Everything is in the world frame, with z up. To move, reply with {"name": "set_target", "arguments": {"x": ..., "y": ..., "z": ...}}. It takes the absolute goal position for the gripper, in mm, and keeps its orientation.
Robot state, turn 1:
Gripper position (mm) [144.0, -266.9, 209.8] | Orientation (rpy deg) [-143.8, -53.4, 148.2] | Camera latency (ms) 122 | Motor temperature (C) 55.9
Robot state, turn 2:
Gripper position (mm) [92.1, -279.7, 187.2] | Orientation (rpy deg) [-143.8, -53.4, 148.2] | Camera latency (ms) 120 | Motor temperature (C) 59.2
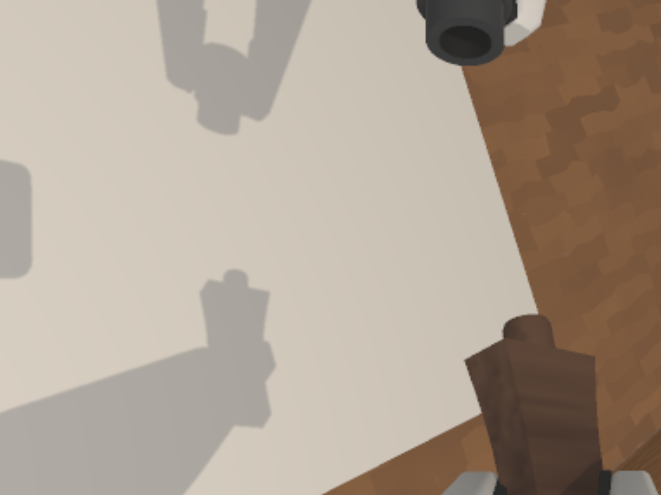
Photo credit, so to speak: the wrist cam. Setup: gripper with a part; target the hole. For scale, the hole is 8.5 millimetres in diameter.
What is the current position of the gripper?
[92.1, -279.7, 187.2]

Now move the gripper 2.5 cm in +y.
{"name": "set_target", "arguments": {"x": 92.1, "y": -254.7, "z": 187.2}}
